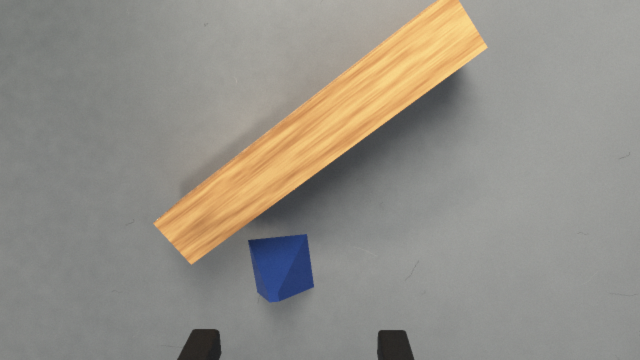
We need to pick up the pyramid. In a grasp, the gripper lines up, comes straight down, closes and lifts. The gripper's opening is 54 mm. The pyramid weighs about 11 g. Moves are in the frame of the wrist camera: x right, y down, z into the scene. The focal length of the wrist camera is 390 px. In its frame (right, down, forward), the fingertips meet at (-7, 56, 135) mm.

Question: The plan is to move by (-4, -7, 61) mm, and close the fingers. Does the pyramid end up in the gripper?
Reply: Yes

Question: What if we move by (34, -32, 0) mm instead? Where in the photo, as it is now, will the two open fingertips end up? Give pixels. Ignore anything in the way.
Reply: (318, 247) and (474, 248)

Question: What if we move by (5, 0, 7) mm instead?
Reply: (238, 333) and (386, 333)

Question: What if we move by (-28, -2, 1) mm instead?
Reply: (143, 333) and (297, 334)
